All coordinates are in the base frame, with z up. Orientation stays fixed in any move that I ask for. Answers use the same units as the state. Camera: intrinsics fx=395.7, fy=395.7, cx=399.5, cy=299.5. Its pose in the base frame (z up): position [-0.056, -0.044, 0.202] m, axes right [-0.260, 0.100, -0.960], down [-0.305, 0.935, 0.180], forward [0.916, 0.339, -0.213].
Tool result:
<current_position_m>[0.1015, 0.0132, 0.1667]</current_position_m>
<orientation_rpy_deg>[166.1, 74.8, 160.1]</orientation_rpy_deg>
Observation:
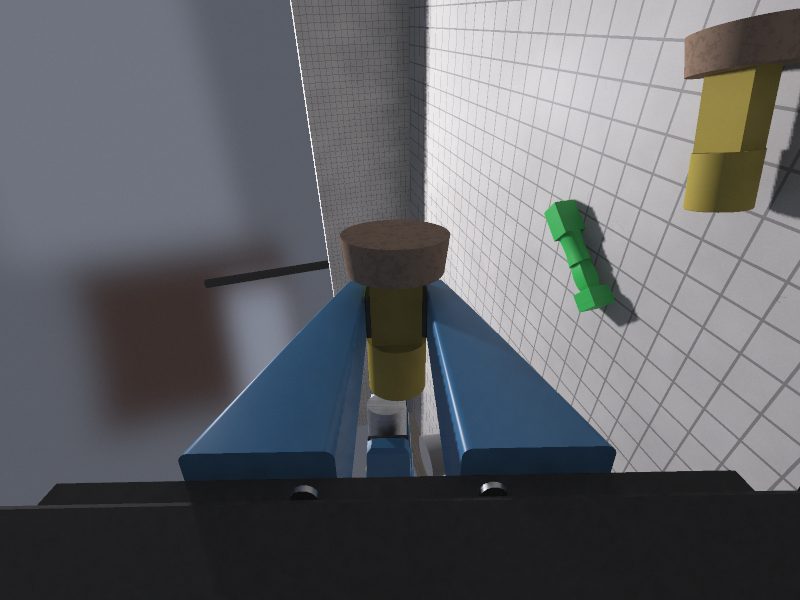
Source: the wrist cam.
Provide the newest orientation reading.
[166.1, 74.8, 160.1]

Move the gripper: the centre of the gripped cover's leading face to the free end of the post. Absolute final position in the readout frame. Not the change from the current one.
[0.1030, 0.0232, 0.1725]
